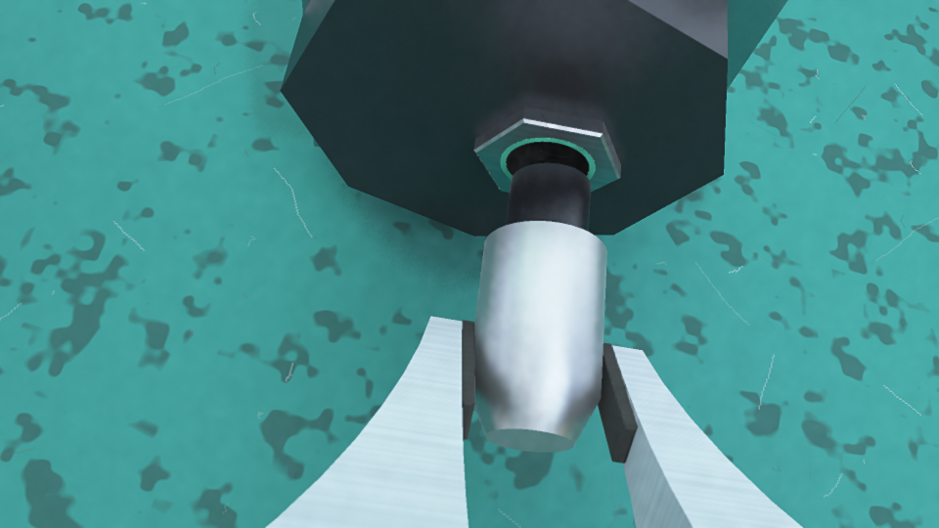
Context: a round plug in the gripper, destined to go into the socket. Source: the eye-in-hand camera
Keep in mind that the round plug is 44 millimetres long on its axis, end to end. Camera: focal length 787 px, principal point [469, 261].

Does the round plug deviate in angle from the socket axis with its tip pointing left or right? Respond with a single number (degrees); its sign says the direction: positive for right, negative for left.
-0.9
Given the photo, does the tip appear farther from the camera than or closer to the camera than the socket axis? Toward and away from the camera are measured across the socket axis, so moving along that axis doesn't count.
farther
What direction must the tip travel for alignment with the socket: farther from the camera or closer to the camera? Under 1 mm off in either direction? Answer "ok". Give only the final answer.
closer
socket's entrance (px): [547, 165]
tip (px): [551, 175]
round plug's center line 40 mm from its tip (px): [531, 415]
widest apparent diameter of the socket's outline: 84 px
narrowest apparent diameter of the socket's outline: 47 px
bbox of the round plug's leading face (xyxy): [523, 159, 579, 190]
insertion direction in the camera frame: [0.13, -0.89, 0.44]
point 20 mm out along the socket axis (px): [535, 277]
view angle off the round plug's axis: 57.1 degrees
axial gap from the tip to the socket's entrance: 0.2 mm
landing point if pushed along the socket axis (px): [551, 174]
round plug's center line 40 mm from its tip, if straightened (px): [526, 414]
